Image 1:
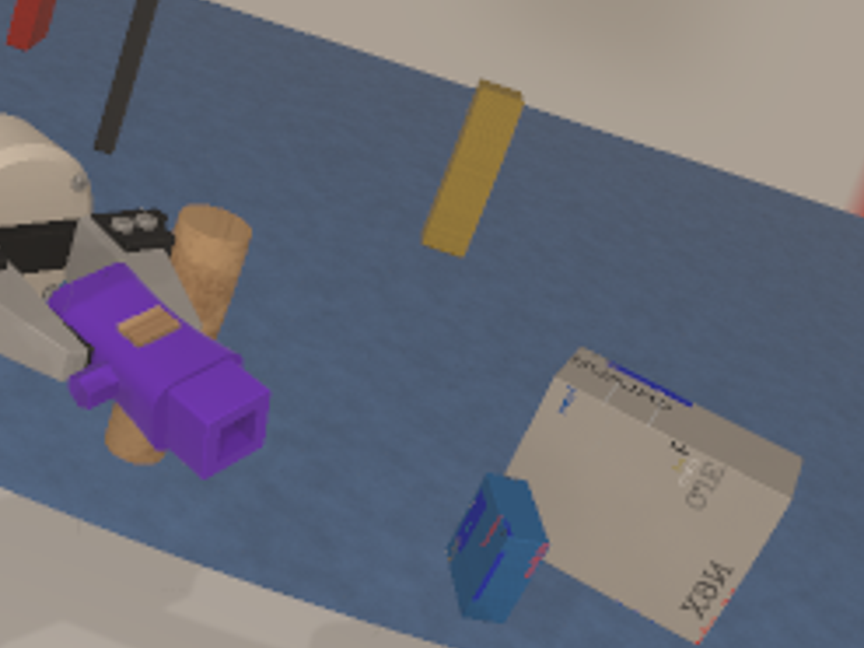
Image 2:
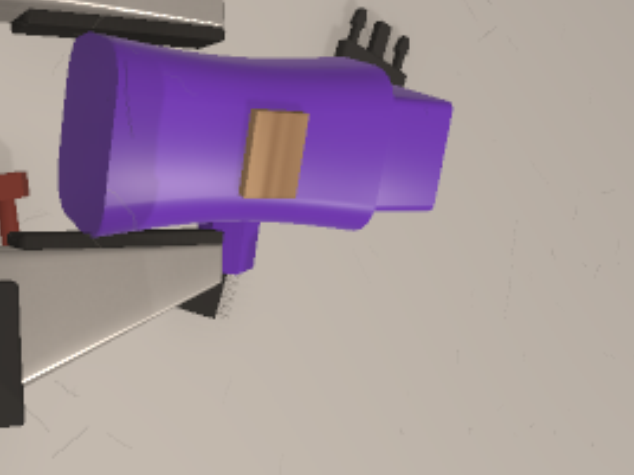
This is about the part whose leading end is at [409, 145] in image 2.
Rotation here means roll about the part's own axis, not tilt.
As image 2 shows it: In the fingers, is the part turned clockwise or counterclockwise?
clockwise
